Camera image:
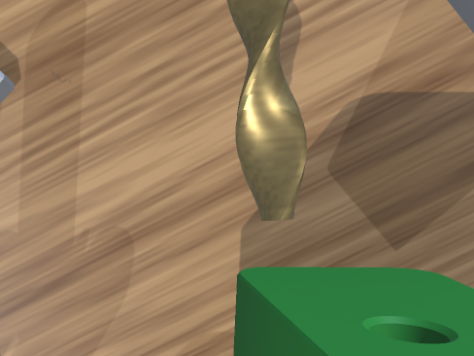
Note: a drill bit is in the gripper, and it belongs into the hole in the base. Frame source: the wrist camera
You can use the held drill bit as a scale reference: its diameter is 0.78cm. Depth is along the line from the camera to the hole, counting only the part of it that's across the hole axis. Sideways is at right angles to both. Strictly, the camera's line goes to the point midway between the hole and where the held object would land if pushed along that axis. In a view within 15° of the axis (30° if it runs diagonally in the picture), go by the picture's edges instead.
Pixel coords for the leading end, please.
(277, 219)
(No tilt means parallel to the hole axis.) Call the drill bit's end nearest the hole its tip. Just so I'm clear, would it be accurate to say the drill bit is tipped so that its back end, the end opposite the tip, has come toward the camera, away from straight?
No
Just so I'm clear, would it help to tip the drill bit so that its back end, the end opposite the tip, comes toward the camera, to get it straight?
Yes
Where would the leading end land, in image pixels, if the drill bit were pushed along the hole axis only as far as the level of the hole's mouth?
(271, 328)
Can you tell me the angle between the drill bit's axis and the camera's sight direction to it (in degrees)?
89°
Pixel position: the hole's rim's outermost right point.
(450, 334)
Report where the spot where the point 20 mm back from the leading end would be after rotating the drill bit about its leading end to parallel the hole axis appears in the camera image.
(287, 42)
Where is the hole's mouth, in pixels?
(409, 329)
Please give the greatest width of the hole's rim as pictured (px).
82 px
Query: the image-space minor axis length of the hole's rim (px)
21 px
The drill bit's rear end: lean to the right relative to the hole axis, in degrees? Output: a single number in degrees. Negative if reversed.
-8
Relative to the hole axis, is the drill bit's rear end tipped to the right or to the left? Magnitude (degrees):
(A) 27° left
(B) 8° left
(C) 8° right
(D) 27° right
B
